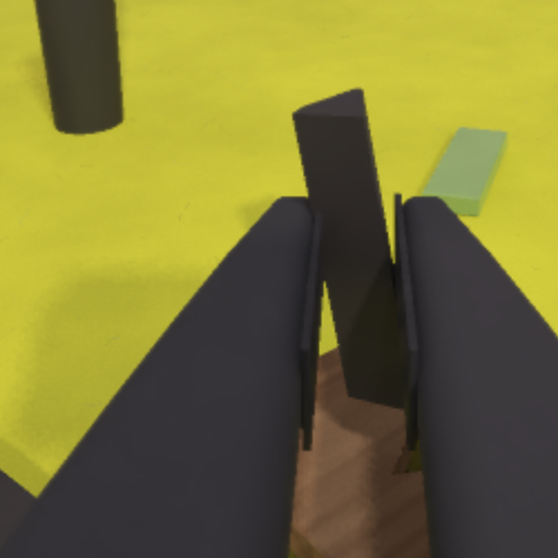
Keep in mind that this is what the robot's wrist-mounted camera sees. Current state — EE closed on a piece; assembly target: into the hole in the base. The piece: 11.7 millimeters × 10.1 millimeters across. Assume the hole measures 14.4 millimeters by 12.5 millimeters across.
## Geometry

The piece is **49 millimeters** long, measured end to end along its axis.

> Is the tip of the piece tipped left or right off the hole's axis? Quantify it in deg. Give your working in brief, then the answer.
Tip at (392, 394)
30 mm back along its center line: (360, 220)
If it were straight, that would be at (390, 219)
The difference has a component of 30.5 px left
At about 6.93 px/mm, that's 30.5 / 6.93 = 4.4 mm
Its top leans asin(4.4 / 30) = 8° that way, so its tip points right
=> Right, 8°

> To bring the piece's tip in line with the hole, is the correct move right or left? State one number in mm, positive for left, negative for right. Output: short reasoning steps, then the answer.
Tip at (392, 394), hole at (431, 447)
Gap along the axis ≈ 8.2 mm
Pushed straight in, it lands at (392, 438)
Its miss has a component of 38.9 px left
Scale that way ≈ 6.45 px/mm
Offset = 38.9 / 6.45 = 6.0 mm
=> -6.0

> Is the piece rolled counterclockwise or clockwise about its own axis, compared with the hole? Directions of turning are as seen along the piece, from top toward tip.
Clockwise

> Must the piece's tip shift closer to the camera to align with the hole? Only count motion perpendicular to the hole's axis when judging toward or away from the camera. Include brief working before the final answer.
Tip at (392, 394), hole at (431, 447)
Gap along the axis ≈ 8.2 mm
Pushed straight in, it lands at (392, 438)
Its miss has a component of 8.1 px farther from the camera
Scale that way ≈ 4.58 px/mm
Offset = 8.1 / 4.58 = 1.8 mm
=> Yes

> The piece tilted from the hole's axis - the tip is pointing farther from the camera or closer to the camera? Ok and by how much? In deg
Closer, 1°

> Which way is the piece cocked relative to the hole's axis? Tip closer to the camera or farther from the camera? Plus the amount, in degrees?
Closer, 1°

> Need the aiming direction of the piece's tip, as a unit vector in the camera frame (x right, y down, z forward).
[0.16, 0.95, 0.28]

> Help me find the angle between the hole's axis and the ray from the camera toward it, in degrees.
49°
